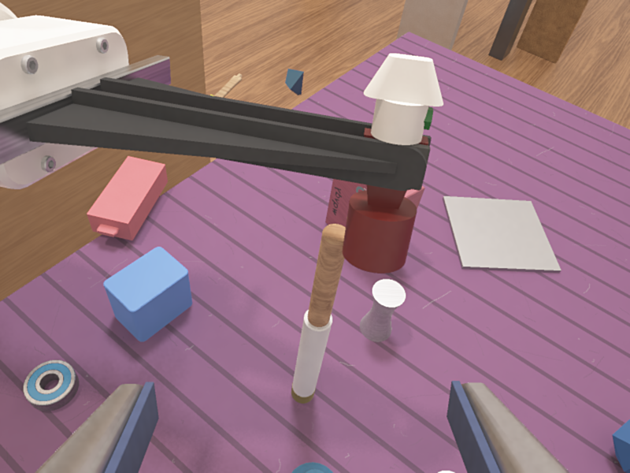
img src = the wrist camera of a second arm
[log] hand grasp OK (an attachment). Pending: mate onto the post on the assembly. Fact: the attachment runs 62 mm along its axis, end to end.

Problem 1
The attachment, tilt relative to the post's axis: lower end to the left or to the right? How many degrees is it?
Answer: 5° right
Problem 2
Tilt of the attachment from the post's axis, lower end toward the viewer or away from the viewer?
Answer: Toward
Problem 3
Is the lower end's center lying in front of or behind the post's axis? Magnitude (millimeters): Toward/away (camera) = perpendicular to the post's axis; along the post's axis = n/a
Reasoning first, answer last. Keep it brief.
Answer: Lower end at [373, 255], post at [336, 233]
Gap along the axis ≈ 3.3 mm
Pushed straight on, it lands at [371, 261]
Its miss has a component of 18.6 px toward the viewer
Scale that way ≈ 2.26 px/mm
Offset = 18.6 / 2.26 = 8.2 mm
Final answer: 8.2 mm in front
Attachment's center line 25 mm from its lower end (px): [386, 185]
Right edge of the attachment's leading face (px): [405, 261]
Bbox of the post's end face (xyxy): [324, 224, 348, 242]
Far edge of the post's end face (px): [339, 224]
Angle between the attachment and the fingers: 90°
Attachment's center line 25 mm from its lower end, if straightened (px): [390, 200]
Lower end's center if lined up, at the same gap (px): [337, 226]
